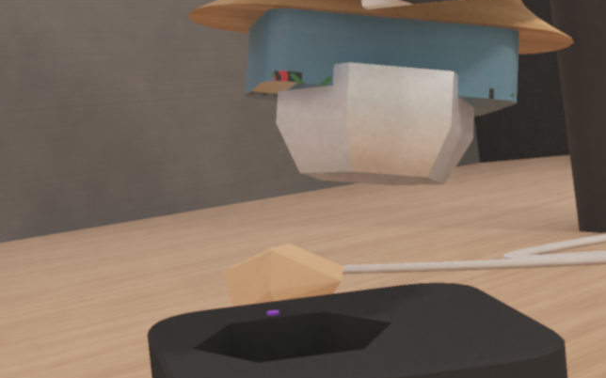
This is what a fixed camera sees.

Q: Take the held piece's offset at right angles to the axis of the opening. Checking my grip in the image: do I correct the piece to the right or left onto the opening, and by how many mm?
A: Left, 14 mm
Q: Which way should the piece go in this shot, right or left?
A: It should go left.
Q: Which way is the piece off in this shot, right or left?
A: It's off to the right.
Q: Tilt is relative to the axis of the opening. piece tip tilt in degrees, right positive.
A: -9
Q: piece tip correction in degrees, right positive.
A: 9
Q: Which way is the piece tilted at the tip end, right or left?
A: Left
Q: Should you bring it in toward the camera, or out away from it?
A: In toward the camera
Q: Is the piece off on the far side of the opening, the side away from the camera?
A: Yes
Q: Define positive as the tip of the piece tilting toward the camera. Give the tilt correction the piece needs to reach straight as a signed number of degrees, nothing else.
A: -12
